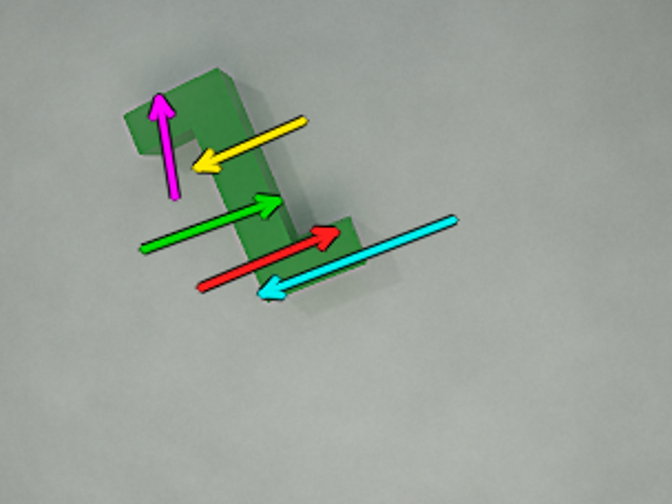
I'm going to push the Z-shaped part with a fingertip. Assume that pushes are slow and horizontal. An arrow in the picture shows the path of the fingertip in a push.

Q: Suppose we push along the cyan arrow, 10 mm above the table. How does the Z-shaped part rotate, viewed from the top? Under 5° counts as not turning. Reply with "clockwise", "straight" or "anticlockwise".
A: clockwise
